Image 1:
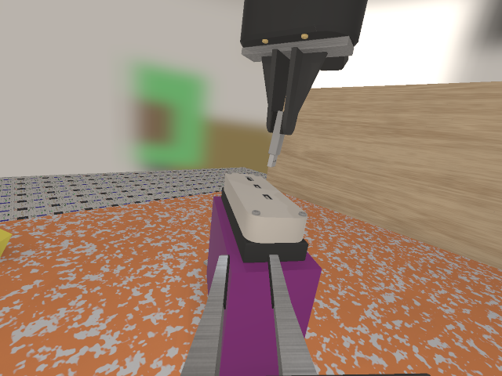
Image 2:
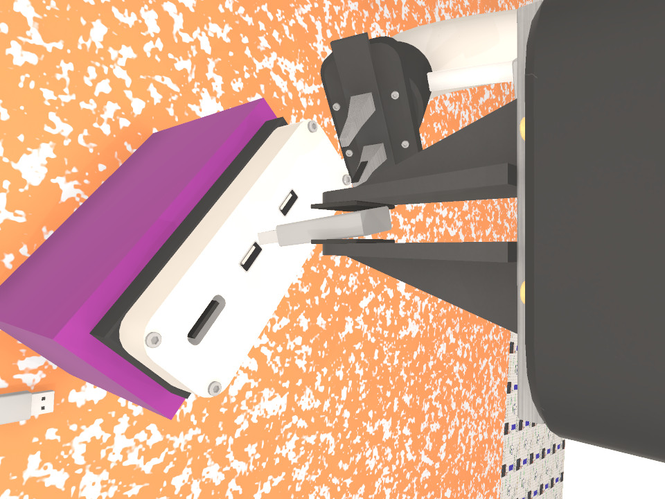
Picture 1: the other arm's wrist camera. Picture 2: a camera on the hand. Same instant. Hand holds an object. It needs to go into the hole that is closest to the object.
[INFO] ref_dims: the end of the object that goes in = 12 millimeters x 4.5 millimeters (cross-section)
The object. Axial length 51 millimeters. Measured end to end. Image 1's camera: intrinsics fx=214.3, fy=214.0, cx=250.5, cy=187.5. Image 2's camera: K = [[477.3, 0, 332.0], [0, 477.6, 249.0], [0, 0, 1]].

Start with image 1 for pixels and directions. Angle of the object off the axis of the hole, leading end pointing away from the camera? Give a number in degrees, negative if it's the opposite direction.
1
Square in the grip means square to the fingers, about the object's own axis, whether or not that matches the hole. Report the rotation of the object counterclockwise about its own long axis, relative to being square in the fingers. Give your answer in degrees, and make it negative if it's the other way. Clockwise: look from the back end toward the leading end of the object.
9
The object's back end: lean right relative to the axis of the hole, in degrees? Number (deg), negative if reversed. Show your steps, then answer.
Leading end at (271, 166)
30 mm back along its center line: (278, 135)
If it were straight, that would be at (276, 135)
The difference has a component of 2.5 px right
At about 1.07 px/mm, that's 2.5 / 1.07 = 2.3 mm
Its back end leans asin(2.3 / 30) = 4° that way, so its leading end points left
Answer: 4
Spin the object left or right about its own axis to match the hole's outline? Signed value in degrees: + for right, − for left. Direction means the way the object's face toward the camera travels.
39
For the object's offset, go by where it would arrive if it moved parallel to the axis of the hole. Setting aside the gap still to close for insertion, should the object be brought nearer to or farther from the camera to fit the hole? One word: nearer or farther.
nearer
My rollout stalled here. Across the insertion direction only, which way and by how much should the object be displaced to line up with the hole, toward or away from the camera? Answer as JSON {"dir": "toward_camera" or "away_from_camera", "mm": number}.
{"dir": "toward_camera", "mm": 3.2}
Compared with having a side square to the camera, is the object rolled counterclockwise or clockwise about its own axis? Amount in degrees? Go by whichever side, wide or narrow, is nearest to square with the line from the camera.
Unclear from this view: somewhere between 51° clockwise and 13° clockwise. I'd look again from closer, or from another side.
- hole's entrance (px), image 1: (257, 186)
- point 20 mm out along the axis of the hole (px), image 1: (259, 166)
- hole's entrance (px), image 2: (251, 256)
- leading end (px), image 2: (270, 236)
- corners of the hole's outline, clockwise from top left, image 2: (255, 241), (262, 249), (246, 271), (239, 263)
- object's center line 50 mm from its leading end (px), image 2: (374, 220)
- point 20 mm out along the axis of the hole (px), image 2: (283, 257)
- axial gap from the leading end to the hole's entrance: 21.4 mm
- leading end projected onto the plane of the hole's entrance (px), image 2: (235, 237)
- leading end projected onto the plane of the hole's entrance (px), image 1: (267, 187)
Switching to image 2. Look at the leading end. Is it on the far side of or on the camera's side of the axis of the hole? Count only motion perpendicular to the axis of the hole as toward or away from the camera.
camera's side
